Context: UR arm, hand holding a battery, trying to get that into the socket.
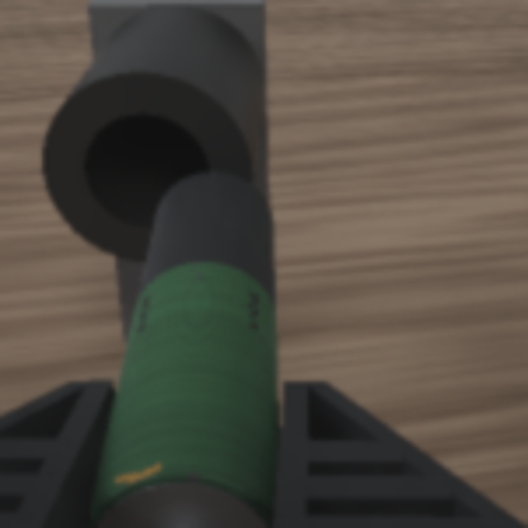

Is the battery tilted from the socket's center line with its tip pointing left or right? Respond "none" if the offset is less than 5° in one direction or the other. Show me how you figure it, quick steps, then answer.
Tip at (215, 224)
30 mm back along its center line: (200, 378)
If it were straight, that would be at (182, 379)
The difference has a component of 16.5 px right
At about 10.92 px/mm, that's 16.5 / 10.92 = 1.5 mm
Its back end leans asin(1.5 / 30) = 3° that way, so its tip points left
Answer: none
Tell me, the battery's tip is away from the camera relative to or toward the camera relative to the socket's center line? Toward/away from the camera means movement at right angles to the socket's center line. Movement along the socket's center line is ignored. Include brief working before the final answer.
Tip at (215, 224), socket at (147, 172)
Gap along the axis ≈ 0.5 mm
Pushed straight in, it lands at (215, 222)
Its miss has a component of 28.3 px away from the camera
Scale that way ≈ 7.35 px/mm
Offset = 28.3 / 7.35 = 3.9 mm
Answer: away
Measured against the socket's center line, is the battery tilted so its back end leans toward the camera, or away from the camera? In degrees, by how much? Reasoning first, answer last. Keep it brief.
If it were straight, the battery would be seen about 29° from end-on
It's seen about 28° from end-on
Its back end leans 29 - 28 = 1° toward the camera, so its tip points away from the camera
Answer: toward, 1°
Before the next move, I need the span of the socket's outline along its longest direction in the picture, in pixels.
127 px
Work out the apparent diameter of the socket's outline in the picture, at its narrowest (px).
111 px
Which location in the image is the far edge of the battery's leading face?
(199, 272)
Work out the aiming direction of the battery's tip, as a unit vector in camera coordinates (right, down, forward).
[-0.03, -0.42, 0.91]
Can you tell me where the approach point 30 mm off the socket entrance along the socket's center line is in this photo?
(90, 314)
